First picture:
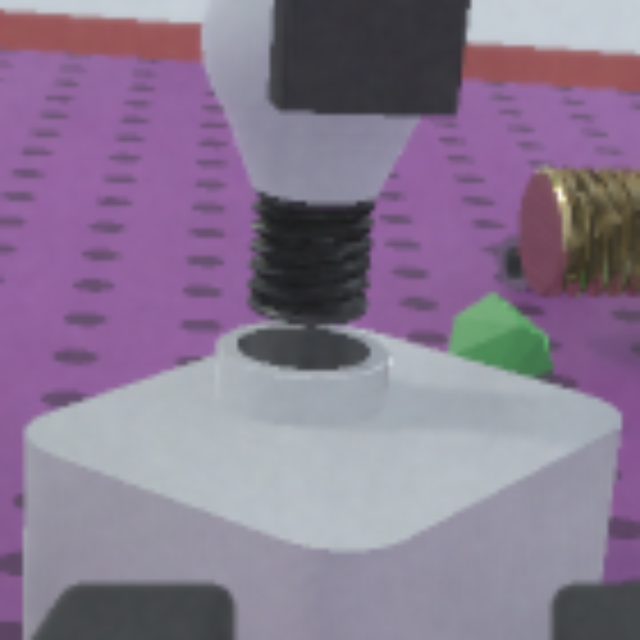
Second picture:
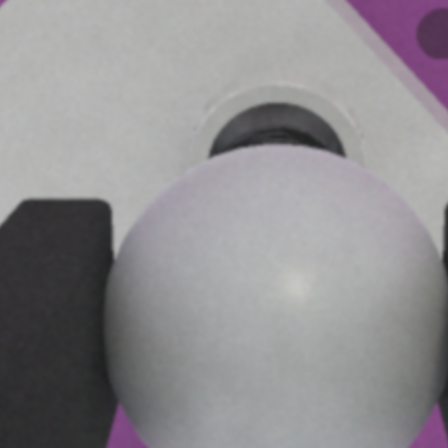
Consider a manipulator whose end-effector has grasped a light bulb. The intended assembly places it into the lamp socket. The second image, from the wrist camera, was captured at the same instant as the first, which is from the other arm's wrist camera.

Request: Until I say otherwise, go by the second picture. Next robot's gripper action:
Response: It's lined up and straight, so guide it straight in.
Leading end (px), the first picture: (306, 308)
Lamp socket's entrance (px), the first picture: (304, 347)
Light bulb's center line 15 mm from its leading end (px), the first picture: (314, 201)
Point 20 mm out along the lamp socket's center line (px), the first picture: (313, 206)
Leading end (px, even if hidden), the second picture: (278, 185)
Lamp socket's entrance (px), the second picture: (277, 170)
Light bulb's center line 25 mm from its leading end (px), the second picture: (278, 266)
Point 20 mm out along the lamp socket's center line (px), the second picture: (277, 227)
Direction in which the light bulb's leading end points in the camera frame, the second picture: [0.00, -0.24, 0.97]
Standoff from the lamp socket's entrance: 5.6 mm
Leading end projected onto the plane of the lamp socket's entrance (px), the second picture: (278, 170)
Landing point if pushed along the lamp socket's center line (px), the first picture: (304, 347)
